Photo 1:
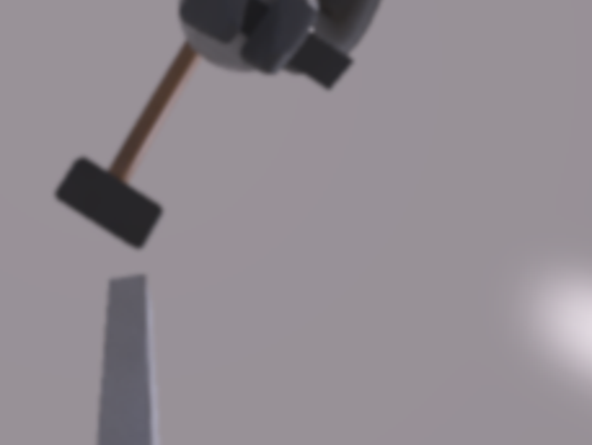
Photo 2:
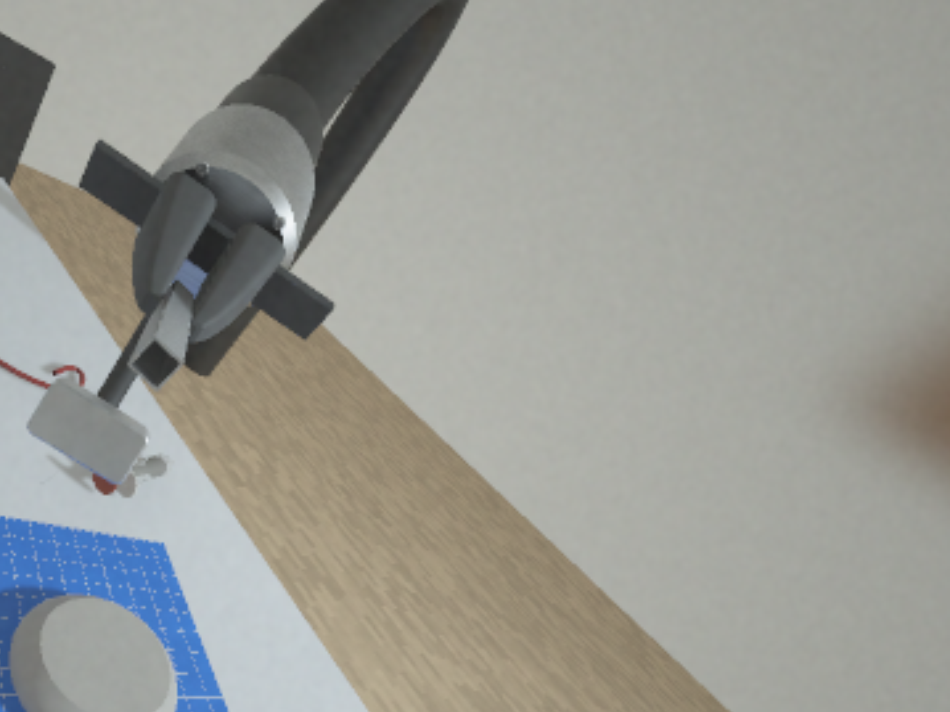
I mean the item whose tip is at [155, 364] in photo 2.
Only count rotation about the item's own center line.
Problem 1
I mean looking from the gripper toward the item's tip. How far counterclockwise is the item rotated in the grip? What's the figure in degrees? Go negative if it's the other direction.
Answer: 11
